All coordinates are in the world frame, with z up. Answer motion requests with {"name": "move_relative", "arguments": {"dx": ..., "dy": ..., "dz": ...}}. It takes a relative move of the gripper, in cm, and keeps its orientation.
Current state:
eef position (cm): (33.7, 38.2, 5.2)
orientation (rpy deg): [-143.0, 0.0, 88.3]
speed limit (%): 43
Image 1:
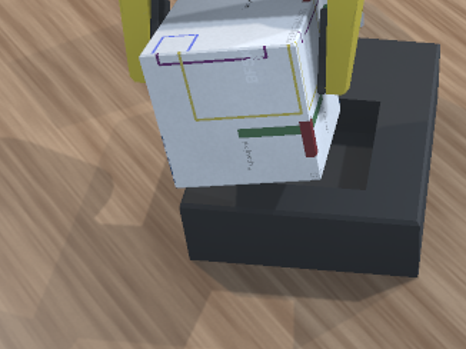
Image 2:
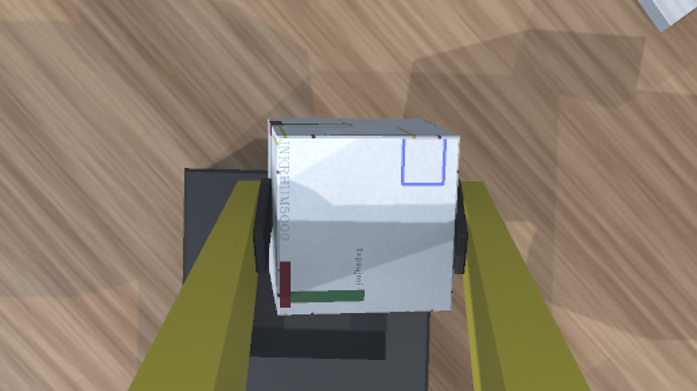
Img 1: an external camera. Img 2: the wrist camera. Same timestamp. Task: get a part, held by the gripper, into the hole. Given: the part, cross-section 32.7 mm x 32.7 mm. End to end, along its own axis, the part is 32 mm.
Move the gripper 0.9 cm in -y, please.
{"name": "move_relative", "arguments": {"dx": 0.0, "dy": -0.9, "dz": 0.0}}
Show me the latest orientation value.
[-143.0, 0.0, 88.3]
